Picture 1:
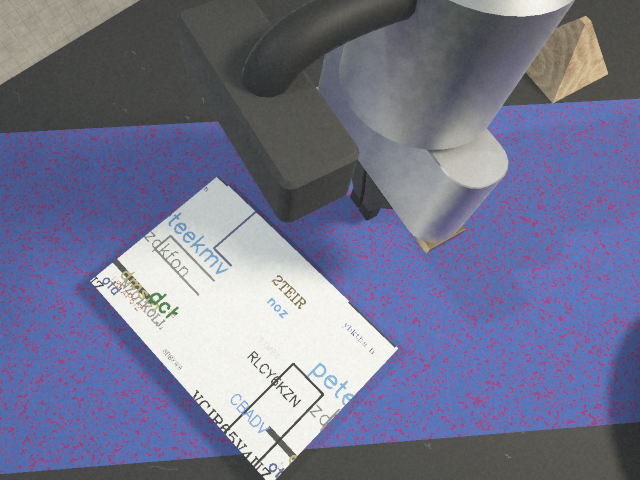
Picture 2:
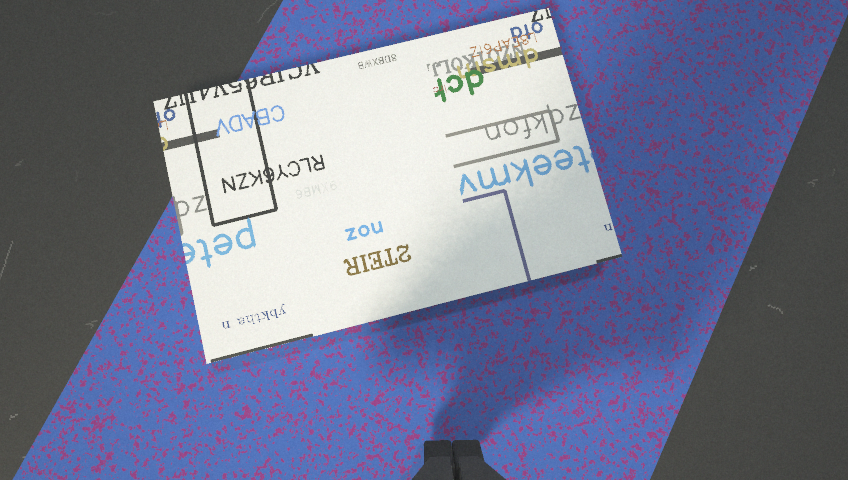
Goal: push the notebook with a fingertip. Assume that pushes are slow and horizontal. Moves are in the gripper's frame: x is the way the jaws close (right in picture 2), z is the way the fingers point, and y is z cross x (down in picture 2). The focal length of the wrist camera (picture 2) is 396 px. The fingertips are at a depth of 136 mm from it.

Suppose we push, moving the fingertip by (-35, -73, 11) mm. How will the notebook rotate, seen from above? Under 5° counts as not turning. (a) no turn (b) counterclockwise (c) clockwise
c

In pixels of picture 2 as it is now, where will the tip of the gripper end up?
(350, 239)

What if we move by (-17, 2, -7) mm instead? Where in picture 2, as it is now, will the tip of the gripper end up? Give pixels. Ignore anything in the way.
(401, 469)
